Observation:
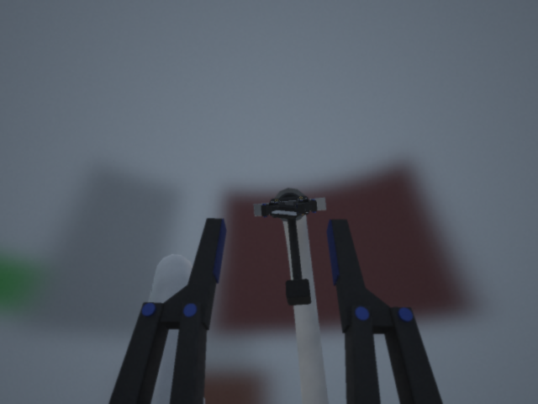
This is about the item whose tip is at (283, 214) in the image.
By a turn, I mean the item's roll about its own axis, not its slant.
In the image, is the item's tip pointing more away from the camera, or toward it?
toward
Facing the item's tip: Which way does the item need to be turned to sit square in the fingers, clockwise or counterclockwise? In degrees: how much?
counterclockwise, 10°
